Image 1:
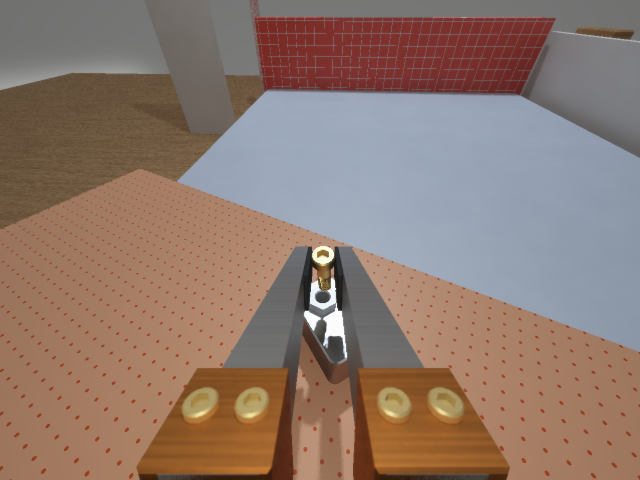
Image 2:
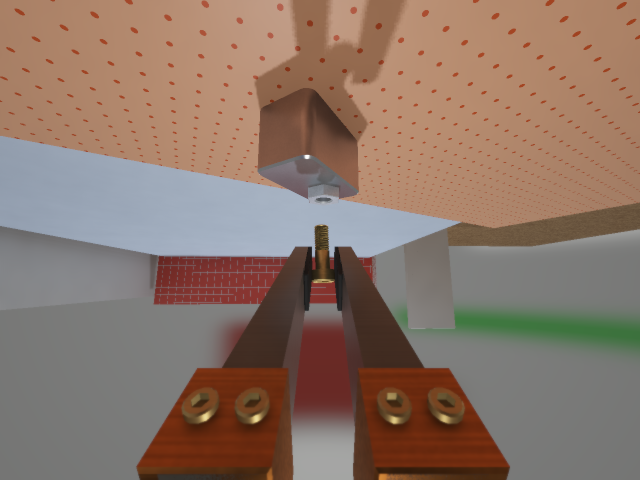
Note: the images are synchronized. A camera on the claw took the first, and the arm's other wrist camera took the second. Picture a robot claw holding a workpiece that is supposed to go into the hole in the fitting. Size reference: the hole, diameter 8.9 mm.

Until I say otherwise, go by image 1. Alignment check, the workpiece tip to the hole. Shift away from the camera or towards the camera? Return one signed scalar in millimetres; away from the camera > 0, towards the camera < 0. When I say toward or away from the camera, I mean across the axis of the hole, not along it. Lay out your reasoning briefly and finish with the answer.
Image 1: leading end at (324, 285), hole at (322, 296)
Image 2: leading end at (321, 226), hole at (323, 200)
Let g be the gap along the axis, d the offset away from image 1's camera, and s the offset to the right in image 1
s ≈ 1.3 mm
In image 1 it looks 6.2 mm out along the axis: 0.56 g + 0.83 d - 0.01 s = 6.2
In image 2 it looks 14.1 mm out along the axis: 0.95 g + 0.32 d = 14.1
Solving: g = 15.9 mm, d = -3.3 mm
Answer: 3.3
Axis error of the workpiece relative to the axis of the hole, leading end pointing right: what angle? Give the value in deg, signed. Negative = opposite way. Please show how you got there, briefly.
Leading end at (324, 285)
30 mm back along its center line: (323, 254)
If it were straight, that would be at (325, 249)
The difference has a component of 2.1 px left
At about 1.98 px/mm, that's 2.1 / 1.98 = 1.1 mm
Its tail end leans asin(1.1 / 30) = 2° that way, so its leading end points right
Answer: 2
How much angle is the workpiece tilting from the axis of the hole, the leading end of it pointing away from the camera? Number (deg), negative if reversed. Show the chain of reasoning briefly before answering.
If it were straight, the workpiece would be seen about 37° from end-on
It's seen about 30° from end-on
Its tail end leans 37 - 30 = 7° towards the camera, so its leading end points away from the camera
Answer: 7
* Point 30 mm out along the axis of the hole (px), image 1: (322, 265)
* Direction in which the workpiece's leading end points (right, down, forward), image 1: [0.04, 0.65, 0.76]
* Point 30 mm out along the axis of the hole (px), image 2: (323, 252)
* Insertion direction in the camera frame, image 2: [0.00, -0.99, 0.17]
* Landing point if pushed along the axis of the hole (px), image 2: (321, 198)
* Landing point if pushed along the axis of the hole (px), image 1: (324, 301)
